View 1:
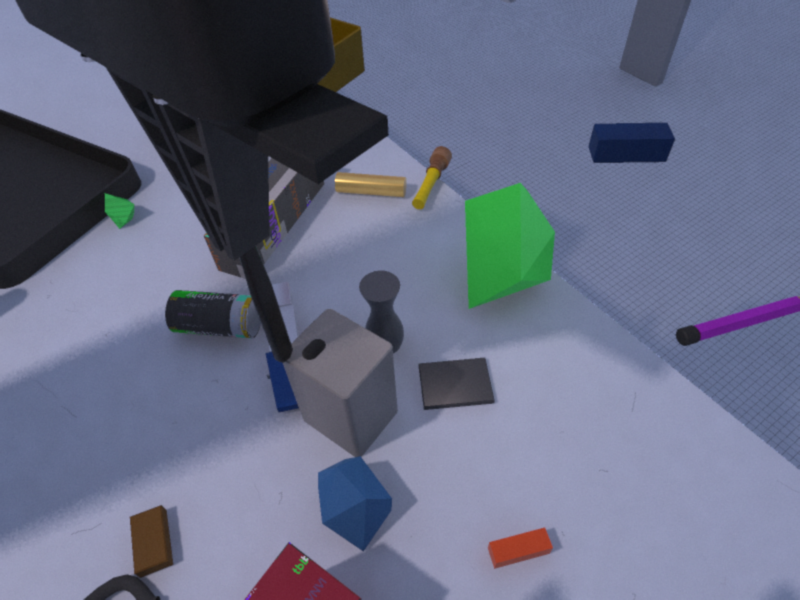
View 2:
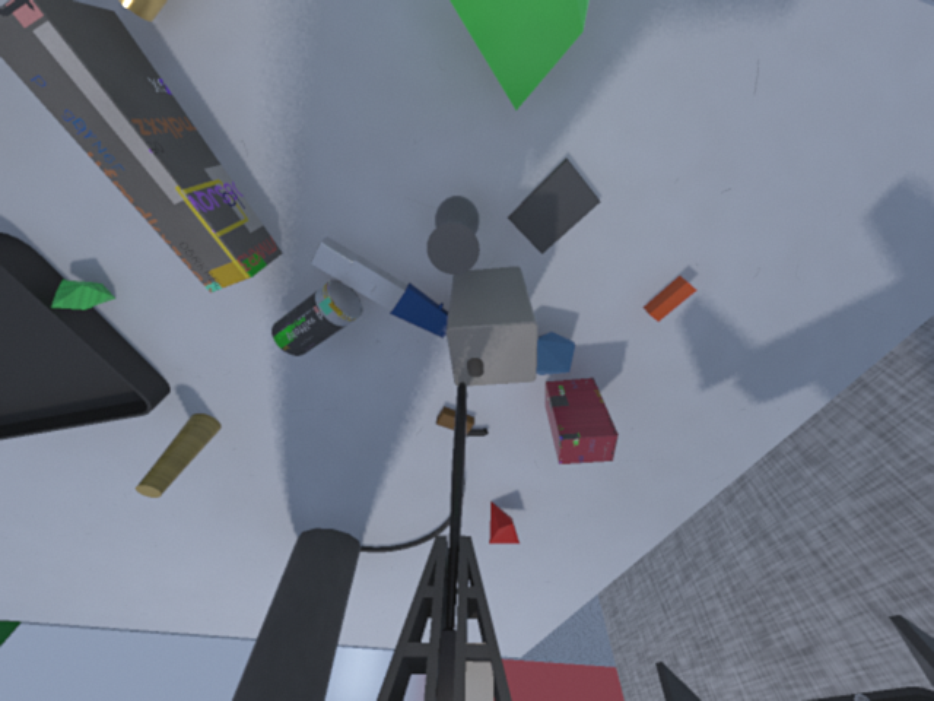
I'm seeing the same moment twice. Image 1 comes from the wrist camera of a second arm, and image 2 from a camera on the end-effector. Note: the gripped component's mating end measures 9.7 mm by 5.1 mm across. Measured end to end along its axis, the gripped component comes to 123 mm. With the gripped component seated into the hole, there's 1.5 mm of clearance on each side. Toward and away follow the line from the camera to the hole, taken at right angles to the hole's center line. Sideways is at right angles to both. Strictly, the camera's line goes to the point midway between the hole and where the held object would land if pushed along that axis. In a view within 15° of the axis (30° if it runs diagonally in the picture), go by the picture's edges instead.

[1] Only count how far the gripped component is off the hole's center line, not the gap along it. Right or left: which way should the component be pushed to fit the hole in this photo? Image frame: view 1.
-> It should be pushed to the right.

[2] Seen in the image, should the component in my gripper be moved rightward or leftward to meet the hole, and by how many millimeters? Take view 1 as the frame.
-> Rightward, 13.6 mm
